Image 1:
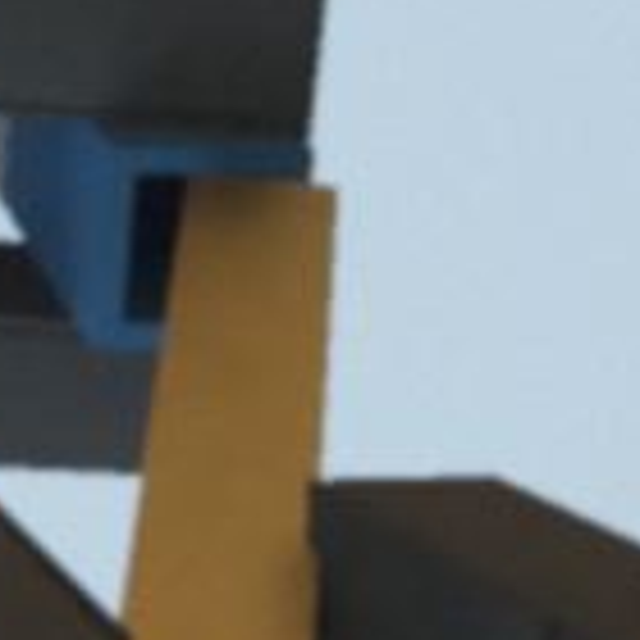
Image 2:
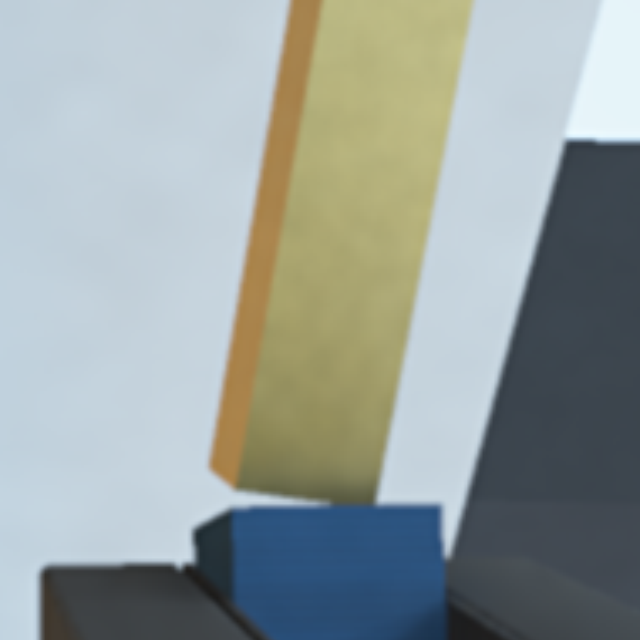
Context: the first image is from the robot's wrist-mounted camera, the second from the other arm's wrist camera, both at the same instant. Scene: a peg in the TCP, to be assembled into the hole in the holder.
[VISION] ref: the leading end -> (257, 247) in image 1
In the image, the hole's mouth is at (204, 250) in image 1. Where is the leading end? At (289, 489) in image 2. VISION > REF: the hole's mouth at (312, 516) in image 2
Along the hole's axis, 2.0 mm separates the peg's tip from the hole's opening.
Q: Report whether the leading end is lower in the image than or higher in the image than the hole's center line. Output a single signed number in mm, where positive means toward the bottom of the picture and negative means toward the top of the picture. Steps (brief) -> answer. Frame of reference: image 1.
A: Leading end at (257, 247), hole at (204, 250)
Gap along the axis ≈ 2.0 mm
Pushed straight in, it lands at (248, 238)
Its miss has a component of 10.5 px toward the top of the picture
Scale that way ≈ 16.03 px/mm
Offset = 10.5 / 16.03 = 0.7 mm
So: -0.7
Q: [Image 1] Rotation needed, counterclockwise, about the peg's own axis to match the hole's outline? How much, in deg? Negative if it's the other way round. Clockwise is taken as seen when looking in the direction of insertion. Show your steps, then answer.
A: Across its leading end, its midline runs from (183, 241) to (330, 254)
Matched to the hole, that would run from (183, 239) to (330, 255)
So it's rolled about 1° counterclockwise
So: -1
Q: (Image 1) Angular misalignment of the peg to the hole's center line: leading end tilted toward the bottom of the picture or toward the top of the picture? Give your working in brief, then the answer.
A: Leading end at (257, 247)
30 mm back along its center line: (230, 484)
If it were straight, that would be at (402, 412)
The difference has a component of 74.5 px toward the bottom of the picture
At about 18.24 px/mm, that's 74.5 / 18.24 = 4.1 mm
Its tail end leans asin(4.1 / 30) = 8° that way, so its leading end points toward the top of the picture
So: Up
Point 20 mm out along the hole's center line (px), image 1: (289, 353)
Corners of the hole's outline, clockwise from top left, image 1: (134, 173), (288, 174), (271, 325), (121, 324)
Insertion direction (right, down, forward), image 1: [-0.13, -0.44, 0.89]
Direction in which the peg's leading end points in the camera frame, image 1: [0.15, -0.55, 0.82]
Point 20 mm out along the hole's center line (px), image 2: (303, 189)
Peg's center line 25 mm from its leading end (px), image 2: (365, 75)
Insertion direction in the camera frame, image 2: [0.03, 1.00, -0.01]
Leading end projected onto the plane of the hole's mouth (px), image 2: (290, 521)
